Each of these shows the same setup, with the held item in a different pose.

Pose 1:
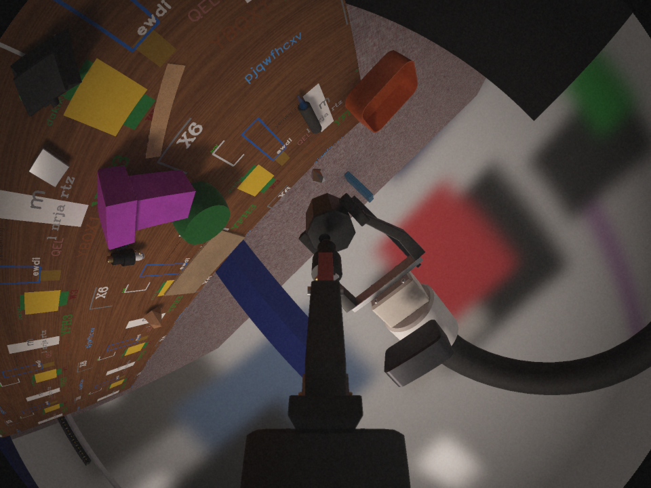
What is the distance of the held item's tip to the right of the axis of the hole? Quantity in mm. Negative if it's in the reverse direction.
1.0
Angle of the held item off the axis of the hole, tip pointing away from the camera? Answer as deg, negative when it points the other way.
-7
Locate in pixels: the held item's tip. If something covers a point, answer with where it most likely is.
(326, 242)
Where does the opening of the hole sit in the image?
(324, 238)
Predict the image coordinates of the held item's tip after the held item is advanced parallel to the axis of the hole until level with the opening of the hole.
(325, 237)

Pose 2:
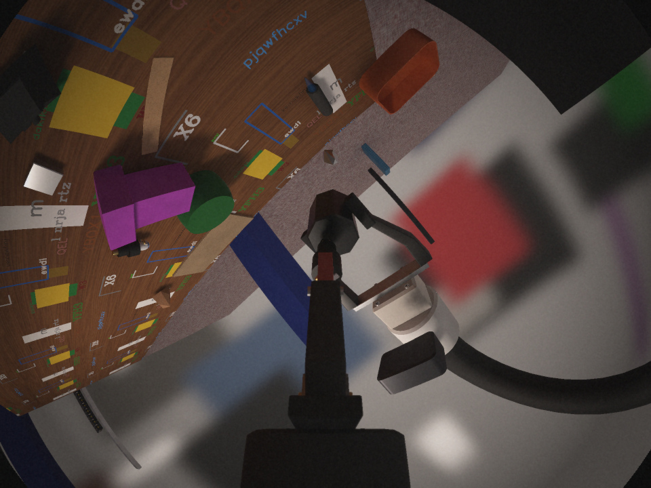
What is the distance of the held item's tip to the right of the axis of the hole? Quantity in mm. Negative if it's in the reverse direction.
0.3
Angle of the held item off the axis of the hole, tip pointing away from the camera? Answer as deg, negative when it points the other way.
0
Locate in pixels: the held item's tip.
(326, 242)
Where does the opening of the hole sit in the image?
(326, 242)
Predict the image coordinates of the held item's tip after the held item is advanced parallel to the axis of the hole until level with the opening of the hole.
(326, 242)

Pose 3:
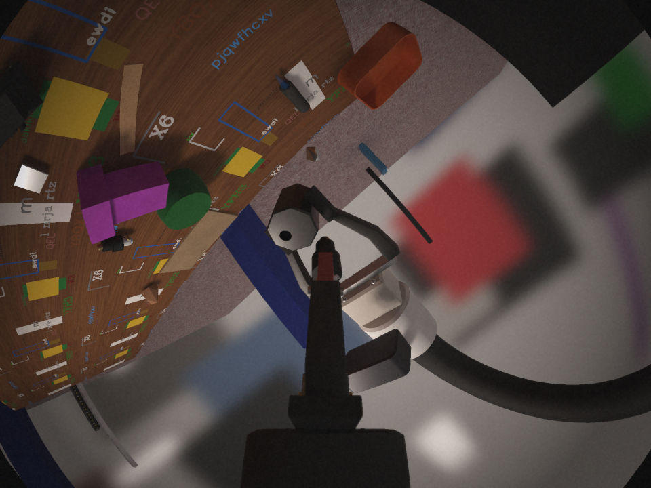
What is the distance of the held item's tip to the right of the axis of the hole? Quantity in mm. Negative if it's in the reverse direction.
31.4
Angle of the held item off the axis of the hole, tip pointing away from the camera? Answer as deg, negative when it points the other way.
-4
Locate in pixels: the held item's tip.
(324, 240)
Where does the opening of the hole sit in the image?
(285, 235)
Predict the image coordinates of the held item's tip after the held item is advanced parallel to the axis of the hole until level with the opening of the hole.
(324, 238)

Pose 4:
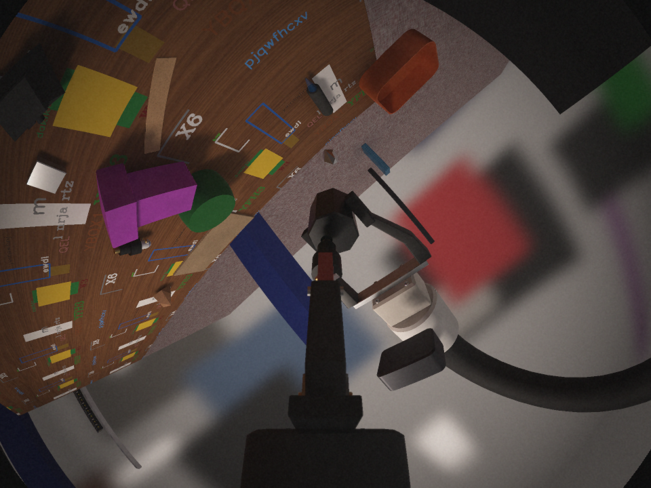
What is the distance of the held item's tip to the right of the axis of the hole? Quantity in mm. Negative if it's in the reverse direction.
0.0
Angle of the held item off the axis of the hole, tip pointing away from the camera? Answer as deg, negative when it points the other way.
0
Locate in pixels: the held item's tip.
(326, 242)
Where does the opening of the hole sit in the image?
(326, 240)
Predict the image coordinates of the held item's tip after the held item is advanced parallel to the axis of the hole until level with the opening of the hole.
(326, 240)
